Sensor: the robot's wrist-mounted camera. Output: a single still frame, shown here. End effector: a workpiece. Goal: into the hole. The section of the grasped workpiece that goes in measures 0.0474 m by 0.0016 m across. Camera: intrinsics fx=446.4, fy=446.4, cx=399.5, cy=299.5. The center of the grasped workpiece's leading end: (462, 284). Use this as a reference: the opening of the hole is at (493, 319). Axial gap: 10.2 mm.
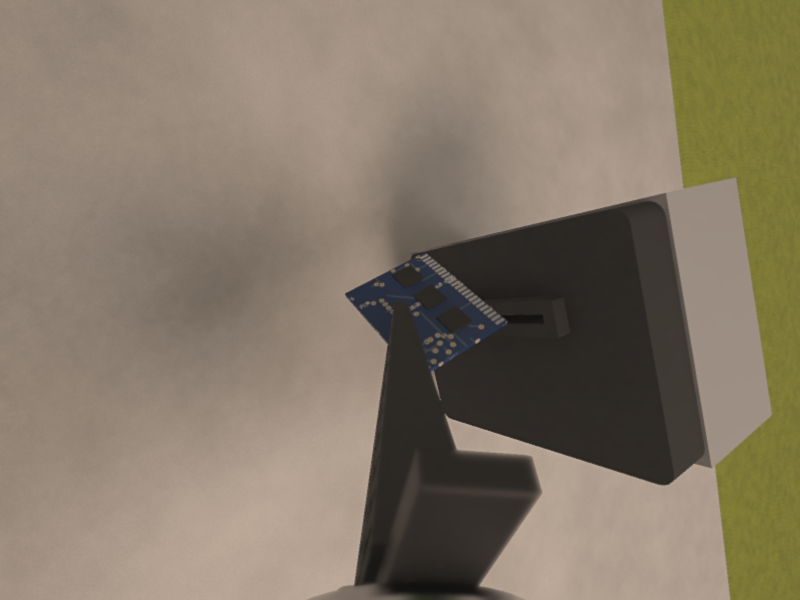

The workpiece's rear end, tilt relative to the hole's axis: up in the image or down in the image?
Down
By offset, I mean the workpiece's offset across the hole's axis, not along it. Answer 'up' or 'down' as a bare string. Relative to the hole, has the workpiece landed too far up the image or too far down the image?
up
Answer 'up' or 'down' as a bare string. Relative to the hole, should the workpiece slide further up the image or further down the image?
down
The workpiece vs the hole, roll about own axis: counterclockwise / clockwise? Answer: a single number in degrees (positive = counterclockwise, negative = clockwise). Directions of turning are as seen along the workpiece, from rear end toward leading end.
-39
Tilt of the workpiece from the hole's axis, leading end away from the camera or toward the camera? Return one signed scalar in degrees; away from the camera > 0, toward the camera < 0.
-10
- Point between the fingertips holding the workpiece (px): (398, 314)
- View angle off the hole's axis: 49°
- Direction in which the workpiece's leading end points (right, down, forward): [0.82, -0.45, 0.35]
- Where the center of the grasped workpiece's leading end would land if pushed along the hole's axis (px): (482, 279)
